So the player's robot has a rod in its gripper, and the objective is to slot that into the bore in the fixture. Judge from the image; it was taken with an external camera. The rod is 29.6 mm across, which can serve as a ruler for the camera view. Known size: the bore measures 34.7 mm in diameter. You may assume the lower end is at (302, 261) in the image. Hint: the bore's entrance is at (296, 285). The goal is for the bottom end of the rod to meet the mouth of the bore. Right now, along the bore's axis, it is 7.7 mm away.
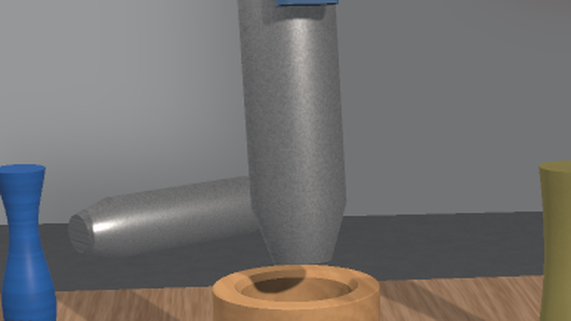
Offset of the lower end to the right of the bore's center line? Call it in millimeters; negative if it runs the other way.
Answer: 2.0
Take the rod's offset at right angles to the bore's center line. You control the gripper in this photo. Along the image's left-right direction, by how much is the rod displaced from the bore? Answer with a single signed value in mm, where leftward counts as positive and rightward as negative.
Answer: -2.0 mm
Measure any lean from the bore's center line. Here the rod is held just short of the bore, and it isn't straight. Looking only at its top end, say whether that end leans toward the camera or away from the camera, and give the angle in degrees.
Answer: Away from the camera, 7°
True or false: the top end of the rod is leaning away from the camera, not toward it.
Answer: True
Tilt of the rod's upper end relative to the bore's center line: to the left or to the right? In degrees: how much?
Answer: 2 deg left
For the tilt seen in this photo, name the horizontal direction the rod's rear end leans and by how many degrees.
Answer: Left, 2°
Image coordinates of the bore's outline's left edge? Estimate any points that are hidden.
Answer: (240, 286)
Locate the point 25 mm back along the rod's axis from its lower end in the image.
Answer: (297, 181)
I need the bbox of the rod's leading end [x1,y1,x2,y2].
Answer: [273, 257, 331, 265]
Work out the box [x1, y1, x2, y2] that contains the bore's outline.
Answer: [241, 271, 351, 300]
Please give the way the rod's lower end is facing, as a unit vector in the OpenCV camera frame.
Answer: [0.04, 0.99, 0.15]
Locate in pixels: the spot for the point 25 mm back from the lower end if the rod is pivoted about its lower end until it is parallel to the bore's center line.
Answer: (300, 182)
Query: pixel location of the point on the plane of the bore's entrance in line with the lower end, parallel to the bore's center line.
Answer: (302, 284)
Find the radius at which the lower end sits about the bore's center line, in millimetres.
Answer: 2.0
